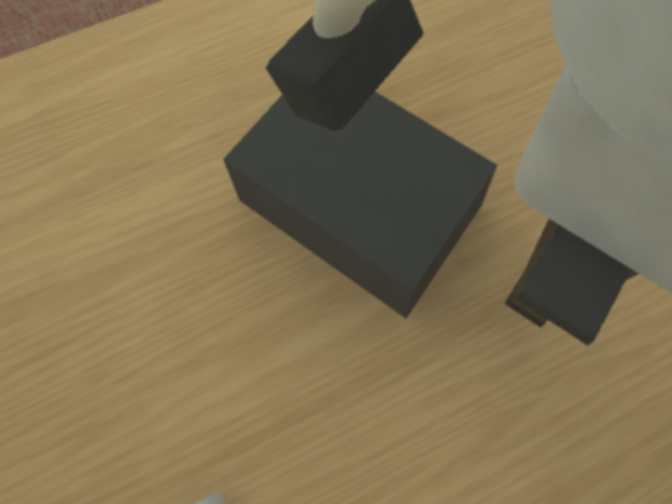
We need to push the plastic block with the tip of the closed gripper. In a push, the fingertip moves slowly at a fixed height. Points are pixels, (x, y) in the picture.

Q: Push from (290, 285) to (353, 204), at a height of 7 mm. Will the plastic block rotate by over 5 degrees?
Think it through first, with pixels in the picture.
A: In the picture, it goes mostly up.
The center of mass is at (360, 184). Projected to the push's height, it's at (360, 197).
The push's line passes through the center of mass.
Pushing up, through the center of mass, slides it with almost no turn.
Answer: No
